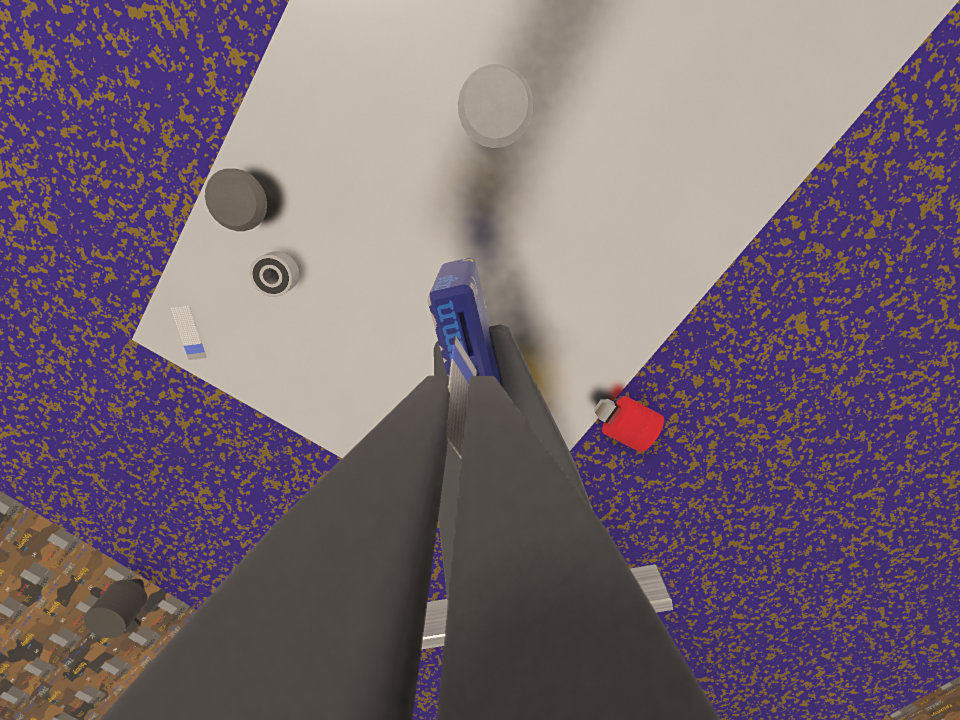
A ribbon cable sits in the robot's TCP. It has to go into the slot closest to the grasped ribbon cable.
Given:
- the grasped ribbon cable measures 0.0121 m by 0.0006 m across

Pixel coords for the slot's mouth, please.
(466, 335)

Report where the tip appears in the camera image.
(465, 353)

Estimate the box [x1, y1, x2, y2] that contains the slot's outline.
[458, 312, 474, 357]

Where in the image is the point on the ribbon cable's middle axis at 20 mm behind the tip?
(461, 404)

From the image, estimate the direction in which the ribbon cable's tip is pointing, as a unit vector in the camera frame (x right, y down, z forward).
[0.02, -0.59, 0.81]

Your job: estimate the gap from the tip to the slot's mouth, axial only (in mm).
9

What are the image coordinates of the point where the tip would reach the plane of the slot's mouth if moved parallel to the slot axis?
(466, 342)

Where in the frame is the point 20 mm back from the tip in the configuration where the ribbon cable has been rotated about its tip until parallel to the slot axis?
(461, 384)

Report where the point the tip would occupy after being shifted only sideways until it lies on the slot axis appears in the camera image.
(464, 345)

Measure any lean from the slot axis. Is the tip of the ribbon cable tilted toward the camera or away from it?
toward

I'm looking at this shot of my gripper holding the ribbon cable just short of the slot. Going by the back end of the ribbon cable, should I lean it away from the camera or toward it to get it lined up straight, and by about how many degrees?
Toward the camera, 15°

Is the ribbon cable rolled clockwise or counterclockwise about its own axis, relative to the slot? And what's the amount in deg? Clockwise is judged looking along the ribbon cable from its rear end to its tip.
12° counterclockwise

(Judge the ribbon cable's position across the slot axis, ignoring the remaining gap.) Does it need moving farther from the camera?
No.

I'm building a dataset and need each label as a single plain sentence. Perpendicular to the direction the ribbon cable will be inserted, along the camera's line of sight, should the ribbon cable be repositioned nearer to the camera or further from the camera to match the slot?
It should be repositioned nearer to the camera.

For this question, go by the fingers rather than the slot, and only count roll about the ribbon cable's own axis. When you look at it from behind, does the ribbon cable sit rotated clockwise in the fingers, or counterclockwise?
counterclockwise

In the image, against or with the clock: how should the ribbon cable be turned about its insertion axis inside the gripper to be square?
with the clock

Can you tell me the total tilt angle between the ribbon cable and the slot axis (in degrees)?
15
